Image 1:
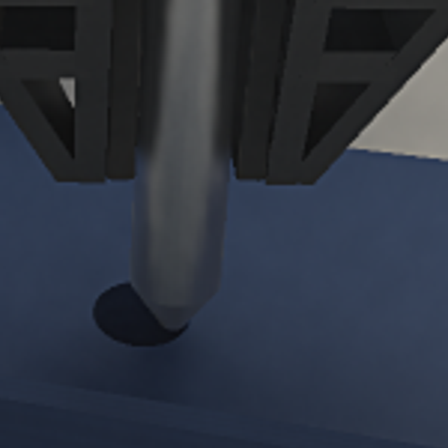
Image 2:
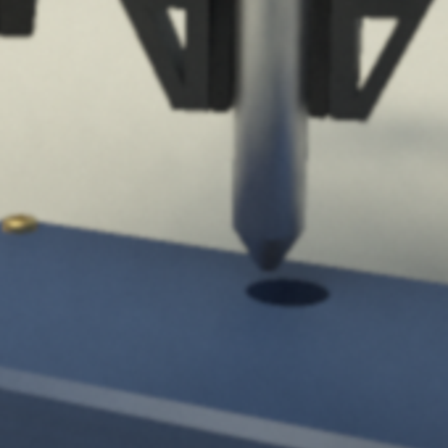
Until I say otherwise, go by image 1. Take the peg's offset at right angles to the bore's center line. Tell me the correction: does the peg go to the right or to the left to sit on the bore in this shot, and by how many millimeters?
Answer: To the left, 3 millimeters
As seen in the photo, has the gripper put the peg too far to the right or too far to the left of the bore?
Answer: It has put it too far to the right.
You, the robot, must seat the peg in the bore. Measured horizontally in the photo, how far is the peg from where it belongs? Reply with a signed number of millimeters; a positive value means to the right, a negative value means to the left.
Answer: +3 mm
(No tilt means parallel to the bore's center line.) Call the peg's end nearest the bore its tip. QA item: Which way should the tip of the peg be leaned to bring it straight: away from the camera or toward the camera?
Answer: The tip should be leaned 4° away from the camera.
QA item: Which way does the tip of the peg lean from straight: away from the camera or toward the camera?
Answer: The tip leans 4° toward the camera.
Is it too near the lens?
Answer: Yes
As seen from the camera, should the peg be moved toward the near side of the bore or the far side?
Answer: far
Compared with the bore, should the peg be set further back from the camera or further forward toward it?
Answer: Further back
